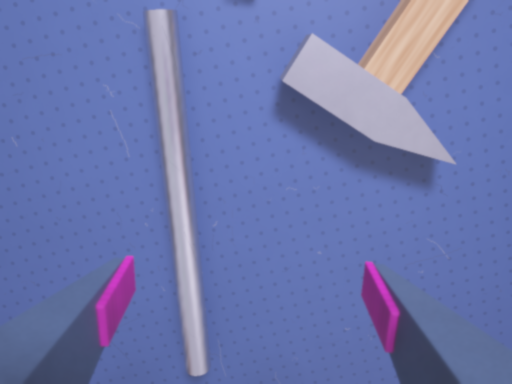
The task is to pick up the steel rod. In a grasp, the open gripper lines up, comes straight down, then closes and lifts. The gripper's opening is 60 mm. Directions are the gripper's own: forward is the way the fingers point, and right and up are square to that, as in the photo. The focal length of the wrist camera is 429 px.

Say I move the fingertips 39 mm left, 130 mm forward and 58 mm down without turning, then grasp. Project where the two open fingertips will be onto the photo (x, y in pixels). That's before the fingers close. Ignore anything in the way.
(133, 249) and (234, 252)

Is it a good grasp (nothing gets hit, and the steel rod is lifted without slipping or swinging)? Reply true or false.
true

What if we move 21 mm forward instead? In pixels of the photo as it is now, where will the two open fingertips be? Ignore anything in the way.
(153, 239) and (346, 244)
